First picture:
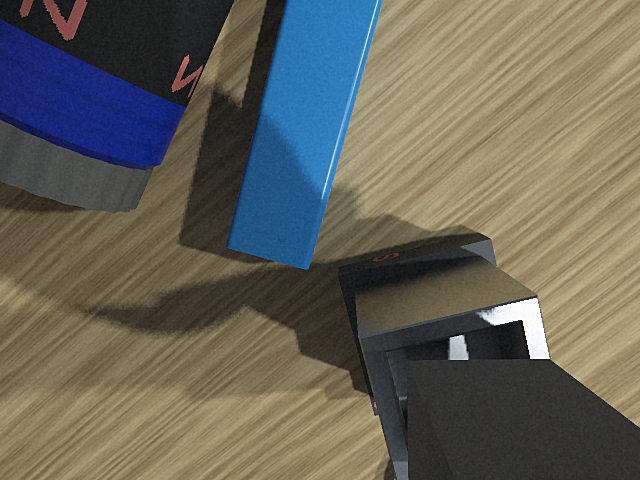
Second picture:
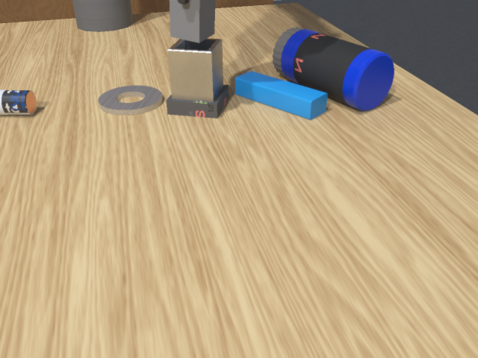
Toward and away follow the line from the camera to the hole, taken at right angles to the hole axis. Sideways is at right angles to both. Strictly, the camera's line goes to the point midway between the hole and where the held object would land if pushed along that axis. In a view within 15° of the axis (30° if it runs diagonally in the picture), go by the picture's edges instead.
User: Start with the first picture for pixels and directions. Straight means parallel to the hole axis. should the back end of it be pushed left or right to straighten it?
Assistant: left

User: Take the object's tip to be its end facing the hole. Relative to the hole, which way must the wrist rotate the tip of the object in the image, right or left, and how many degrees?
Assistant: Right, 2.3 degrees

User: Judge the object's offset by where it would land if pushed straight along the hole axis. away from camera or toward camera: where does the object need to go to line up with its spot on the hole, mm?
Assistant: toward camera, 2.0 mm

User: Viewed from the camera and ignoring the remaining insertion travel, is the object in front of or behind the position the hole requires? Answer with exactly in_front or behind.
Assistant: behind

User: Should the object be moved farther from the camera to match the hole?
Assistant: No

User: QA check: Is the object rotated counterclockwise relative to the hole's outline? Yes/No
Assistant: No

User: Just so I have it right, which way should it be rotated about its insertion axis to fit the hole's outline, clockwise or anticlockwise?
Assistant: Anticlockwise

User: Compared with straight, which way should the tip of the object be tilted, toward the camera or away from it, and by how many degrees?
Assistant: Toward the camera, 3.7°

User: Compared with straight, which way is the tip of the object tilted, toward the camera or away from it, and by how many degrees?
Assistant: Away from the camera, 3.7°

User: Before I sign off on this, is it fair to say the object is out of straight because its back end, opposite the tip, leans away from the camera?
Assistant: No
